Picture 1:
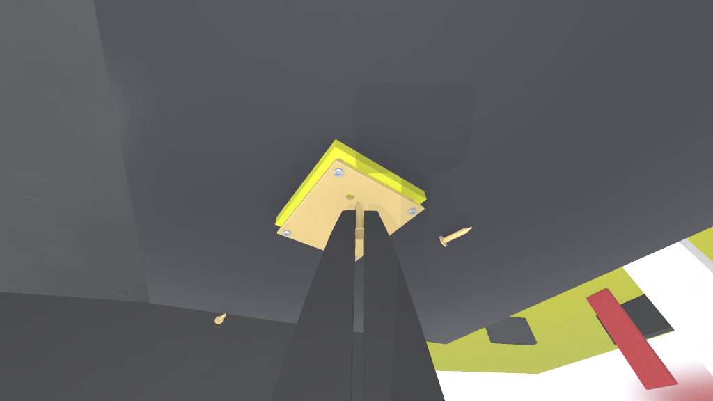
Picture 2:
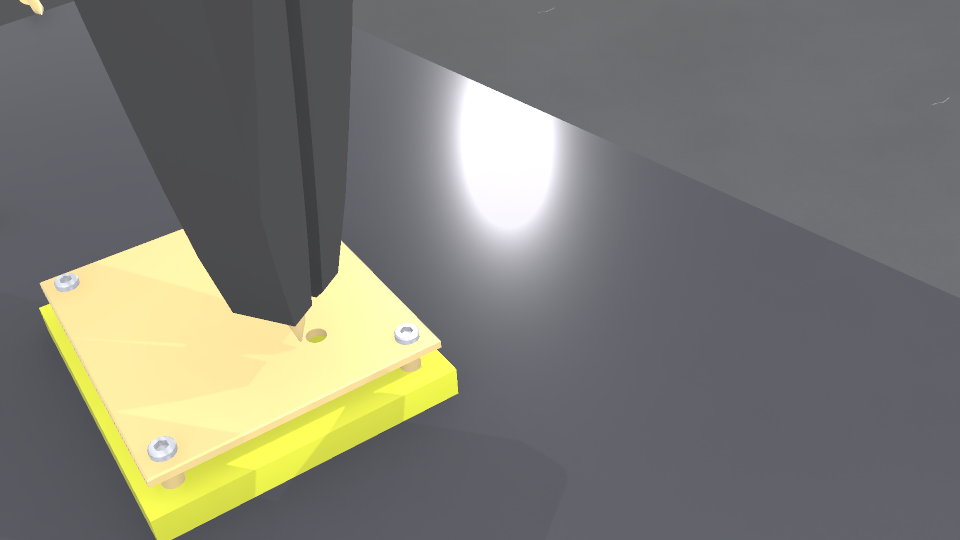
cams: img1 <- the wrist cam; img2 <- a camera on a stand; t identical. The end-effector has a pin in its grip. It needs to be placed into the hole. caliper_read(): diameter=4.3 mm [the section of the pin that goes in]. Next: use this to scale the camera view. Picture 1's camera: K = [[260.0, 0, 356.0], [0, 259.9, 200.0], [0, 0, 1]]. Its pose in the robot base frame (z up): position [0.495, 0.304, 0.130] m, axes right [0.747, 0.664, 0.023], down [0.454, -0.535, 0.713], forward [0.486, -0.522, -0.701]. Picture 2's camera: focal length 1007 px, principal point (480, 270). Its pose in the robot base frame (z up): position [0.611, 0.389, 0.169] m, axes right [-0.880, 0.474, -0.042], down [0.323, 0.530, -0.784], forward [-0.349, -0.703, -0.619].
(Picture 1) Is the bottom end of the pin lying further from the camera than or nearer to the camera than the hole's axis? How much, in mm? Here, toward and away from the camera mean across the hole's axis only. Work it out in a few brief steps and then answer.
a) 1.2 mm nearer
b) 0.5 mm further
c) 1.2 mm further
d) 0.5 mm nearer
Picture 1: tip at (357, 200), hole at (350, 197)
Picture 2: tip at (300, 340), hole at (316, 335)
Let g be the gap along the axis, d the offset away from picture 1's camera, and s the offset to the right in picture 1
s ≈ 4.7 mm
In picture 1 it looks 2.3 mm out along the axis: 0.7 g + 0.71 d - 0.01 s = 2.3
In picture 2 it looks -3.6 mm across the axis (right is positive): -0.83 d - 0.56 s = -3.6
Solving: g = 2.2 mm, d = 1.2 mm
Answer: c
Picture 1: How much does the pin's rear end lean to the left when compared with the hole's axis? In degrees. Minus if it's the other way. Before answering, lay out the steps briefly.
Tip at (357, 200)
20 mm back along its center line: (359, 226)
If it were straight, that would be at (358, 226)
The difference has a component of 1.2 px to the right
At about 1.79 px/mm, that's 1.2 / 1.79 = 0.7 mm
Its rear end leans asin(0.7 / 20) = 2° that way, so its tip points to the left
Answer: -2
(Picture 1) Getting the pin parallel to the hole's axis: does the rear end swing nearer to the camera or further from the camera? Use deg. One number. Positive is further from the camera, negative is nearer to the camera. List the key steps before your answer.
Tip at (357, 200)
20 mm back along its center line: (359, 226)
If it were straight, that would be at (358, 226)
The difference has a component of 0.2 px nearer to the camera
At about 1.13 px/mm, that's 0.2 / 1.13 = 0.2 mm
Its rear end leans asin(0.2 / 20) = 1° that way, so its tip points further from the camera
Answer: 1
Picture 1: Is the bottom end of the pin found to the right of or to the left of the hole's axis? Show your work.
Tip at (357, 200), hole at (350, 197)
Gap along the axis ≈ 2.2 mm
Pushed straight in, it lands at (357, 198)
Its miss has a component of 7.6 px to the right
Scale that way ≈ 1.62 px/mm
Offset = 7.6 / 1.62 = 4.7 mm
Answer: right
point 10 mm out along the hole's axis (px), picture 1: (350, 209)
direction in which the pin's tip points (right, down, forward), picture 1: [-0.06, -0.70, 0.71]
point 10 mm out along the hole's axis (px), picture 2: (309, 302)
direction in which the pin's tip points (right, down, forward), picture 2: [0.04, 0.76, 0.65]
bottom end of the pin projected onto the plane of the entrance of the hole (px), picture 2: (302, 348)
